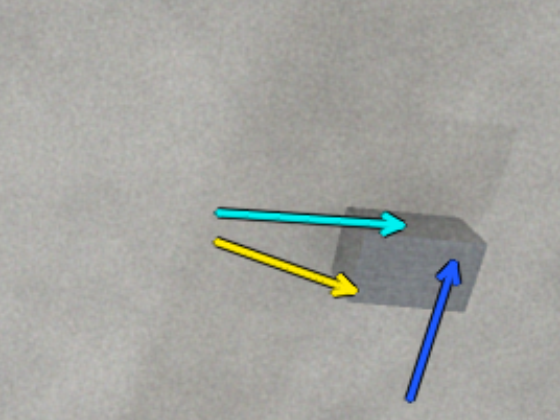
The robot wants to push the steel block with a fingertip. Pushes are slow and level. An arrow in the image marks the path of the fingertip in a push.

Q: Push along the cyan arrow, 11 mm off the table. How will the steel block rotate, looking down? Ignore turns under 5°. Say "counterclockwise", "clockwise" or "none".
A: clockwise

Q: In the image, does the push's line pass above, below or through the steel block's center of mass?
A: Above it

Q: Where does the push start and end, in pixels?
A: From [218, 212] to [400, 225]
